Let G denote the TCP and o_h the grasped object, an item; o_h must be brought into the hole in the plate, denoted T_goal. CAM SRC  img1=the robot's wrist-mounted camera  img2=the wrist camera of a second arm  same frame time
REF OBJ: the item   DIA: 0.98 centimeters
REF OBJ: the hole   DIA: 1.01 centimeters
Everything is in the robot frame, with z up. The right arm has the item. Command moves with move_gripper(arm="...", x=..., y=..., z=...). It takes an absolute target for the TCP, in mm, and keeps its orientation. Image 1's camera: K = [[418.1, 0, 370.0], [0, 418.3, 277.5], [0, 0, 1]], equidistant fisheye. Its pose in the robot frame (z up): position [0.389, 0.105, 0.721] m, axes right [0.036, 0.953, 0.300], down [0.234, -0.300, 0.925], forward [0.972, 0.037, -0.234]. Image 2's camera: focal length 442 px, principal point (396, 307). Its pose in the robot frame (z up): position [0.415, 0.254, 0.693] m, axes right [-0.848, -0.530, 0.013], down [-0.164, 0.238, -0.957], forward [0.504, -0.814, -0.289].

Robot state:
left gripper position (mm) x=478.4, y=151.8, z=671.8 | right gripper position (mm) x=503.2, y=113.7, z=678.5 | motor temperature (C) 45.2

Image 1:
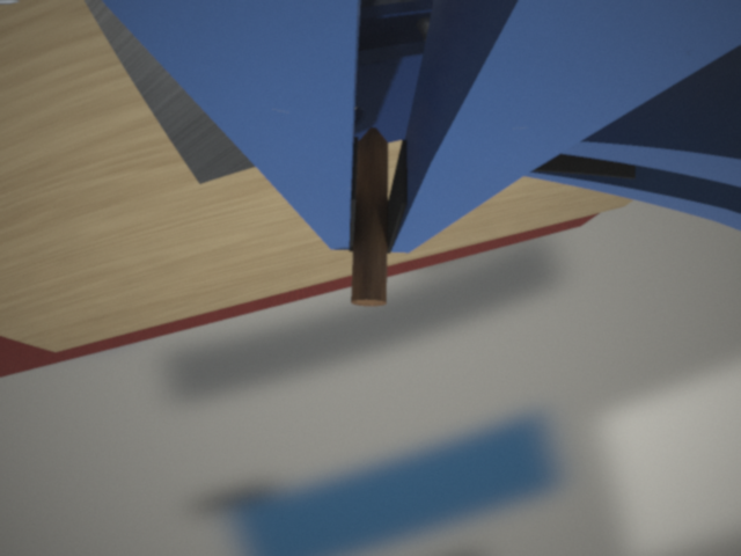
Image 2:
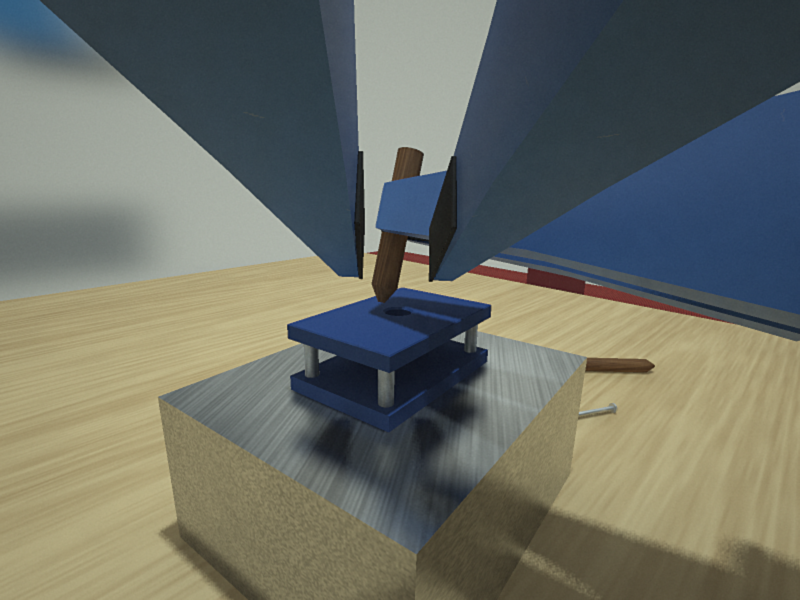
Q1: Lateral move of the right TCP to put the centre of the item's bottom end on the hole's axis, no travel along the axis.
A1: move_gripper(arm="right", x=499.9, y=107.1, z=678.5)
